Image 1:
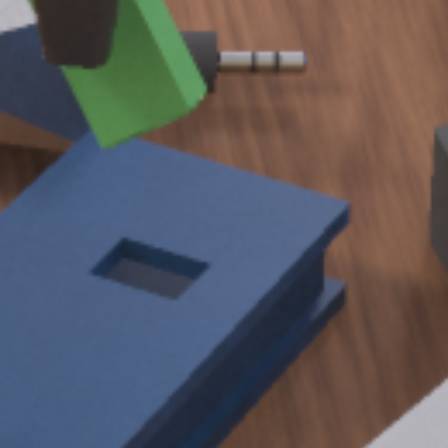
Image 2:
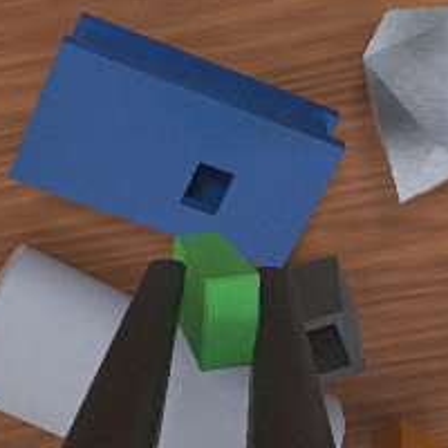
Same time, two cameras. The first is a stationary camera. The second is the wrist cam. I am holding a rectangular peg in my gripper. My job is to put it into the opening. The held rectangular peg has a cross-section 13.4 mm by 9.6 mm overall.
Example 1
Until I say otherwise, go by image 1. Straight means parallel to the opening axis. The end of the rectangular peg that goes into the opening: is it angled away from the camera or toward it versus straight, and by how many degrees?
Toward the camera, 23.0°
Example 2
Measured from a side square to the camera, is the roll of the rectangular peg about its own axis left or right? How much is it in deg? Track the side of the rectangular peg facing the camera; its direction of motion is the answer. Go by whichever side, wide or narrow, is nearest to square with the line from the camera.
20.3° left
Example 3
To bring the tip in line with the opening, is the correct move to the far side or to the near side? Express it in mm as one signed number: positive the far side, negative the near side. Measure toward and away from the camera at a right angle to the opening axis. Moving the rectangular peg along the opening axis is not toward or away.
0
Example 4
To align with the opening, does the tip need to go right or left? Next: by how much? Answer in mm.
1 mm left
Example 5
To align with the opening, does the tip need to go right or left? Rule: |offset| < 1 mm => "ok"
ok
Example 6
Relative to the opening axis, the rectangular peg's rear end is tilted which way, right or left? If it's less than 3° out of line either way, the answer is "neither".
left
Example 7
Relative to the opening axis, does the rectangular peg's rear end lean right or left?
left
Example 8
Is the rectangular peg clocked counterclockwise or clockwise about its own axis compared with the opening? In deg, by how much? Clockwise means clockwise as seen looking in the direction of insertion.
18.1° counterclockwise
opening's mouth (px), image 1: [149, 268]
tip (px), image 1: [156, 123]
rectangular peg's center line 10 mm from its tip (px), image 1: [123, 56]
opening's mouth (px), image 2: [207, 189]
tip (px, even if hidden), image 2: [194, 267]
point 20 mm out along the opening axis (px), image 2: [197, 252]
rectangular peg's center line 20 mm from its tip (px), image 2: [214, 296]
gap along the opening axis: 23 mm
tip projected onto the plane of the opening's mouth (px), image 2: [205, 191]
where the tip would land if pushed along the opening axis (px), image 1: [154, 270]
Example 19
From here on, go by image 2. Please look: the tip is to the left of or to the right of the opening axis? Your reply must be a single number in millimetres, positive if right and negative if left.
0
